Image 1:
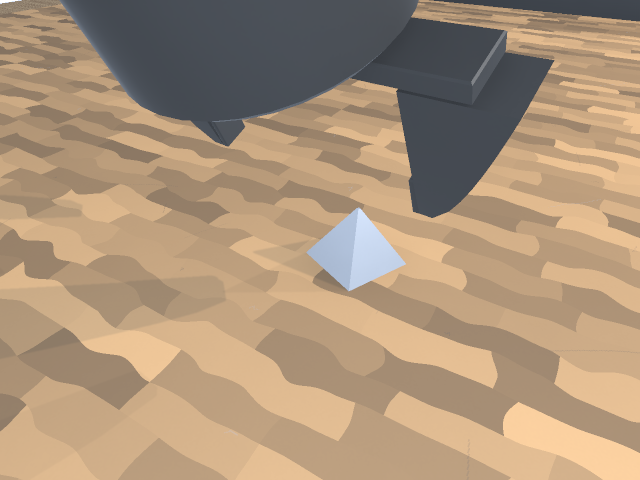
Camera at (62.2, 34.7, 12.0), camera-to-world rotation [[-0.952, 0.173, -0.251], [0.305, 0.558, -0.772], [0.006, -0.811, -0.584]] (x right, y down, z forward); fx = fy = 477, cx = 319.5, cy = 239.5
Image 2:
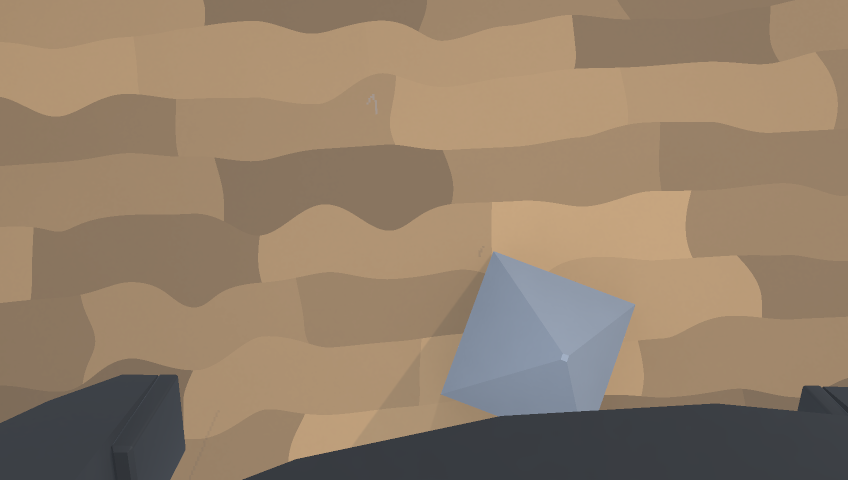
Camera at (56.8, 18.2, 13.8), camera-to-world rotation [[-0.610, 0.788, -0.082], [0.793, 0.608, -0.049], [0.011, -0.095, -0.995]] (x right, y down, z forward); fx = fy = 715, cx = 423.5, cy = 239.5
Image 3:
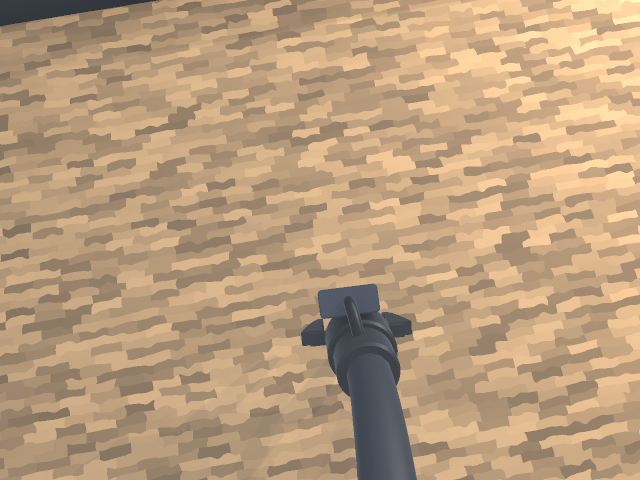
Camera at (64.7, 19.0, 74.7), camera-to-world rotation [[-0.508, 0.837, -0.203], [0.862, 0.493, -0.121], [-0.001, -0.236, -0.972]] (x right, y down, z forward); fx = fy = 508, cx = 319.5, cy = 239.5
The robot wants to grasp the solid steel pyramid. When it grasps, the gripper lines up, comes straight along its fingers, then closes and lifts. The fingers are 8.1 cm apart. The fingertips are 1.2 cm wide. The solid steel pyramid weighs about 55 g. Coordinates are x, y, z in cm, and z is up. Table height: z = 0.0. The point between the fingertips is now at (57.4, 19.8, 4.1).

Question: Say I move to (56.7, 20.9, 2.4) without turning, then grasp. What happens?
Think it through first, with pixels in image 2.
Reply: Open fingertips: (299, 404) and (814, 413)
Their height above the table: 2.4 cm
Way in: clear.
Between the pads: nothing. They close 0.4 cm short of it.
Answer: The fingers miss it, and close on air.

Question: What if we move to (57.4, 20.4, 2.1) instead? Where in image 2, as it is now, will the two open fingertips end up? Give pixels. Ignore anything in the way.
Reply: (249, 415) and (756, 423)

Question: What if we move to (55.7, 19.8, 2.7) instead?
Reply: (283, 308) and (808, 318)

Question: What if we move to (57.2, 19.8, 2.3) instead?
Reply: (225, 387) and (739, 396)
